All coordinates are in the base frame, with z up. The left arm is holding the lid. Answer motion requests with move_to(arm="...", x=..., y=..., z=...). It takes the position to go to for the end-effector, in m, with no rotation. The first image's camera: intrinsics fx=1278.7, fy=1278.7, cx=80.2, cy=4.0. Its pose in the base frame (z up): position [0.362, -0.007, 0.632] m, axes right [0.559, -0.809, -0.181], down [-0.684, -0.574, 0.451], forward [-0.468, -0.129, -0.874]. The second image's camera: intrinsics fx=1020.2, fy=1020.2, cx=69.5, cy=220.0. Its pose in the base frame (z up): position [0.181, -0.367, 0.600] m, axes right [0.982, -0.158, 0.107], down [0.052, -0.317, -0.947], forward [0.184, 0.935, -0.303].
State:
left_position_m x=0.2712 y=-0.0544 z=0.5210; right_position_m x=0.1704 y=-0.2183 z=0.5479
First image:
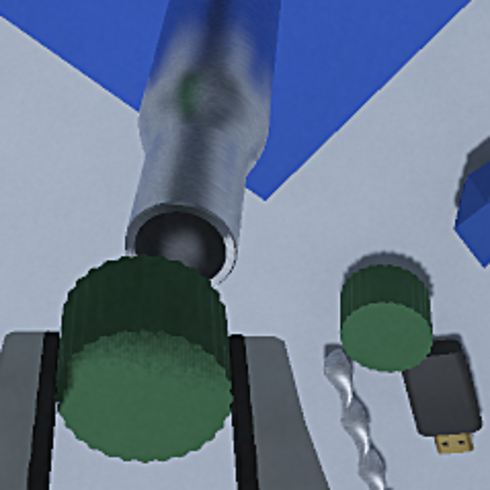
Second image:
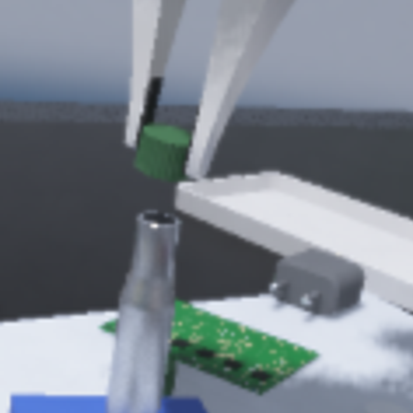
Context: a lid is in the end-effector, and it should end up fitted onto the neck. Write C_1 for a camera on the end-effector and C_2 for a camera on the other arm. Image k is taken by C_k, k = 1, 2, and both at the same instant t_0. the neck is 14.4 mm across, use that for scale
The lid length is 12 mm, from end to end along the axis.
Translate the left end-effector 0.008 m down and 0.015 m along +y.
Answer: move_to(arm="left", x=0.2712, y=-0.0394, z=0.5130)

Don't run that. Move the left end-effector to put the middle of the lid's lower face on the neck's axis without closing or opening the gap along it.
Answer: move_to(arm="left", x=0.2713, y=-0.0574, z=0.5210)
